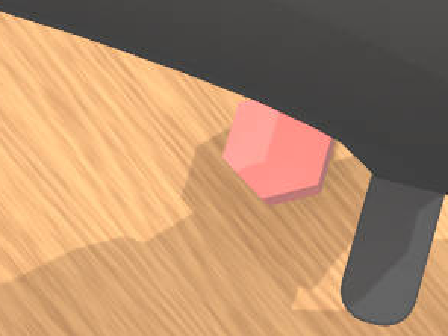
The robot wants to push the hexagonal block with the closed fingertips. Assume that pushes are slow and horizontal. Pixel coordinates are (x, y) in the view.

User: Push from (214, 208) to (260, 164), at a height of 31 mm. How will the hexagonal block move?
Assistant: It slides along with almost no turn.
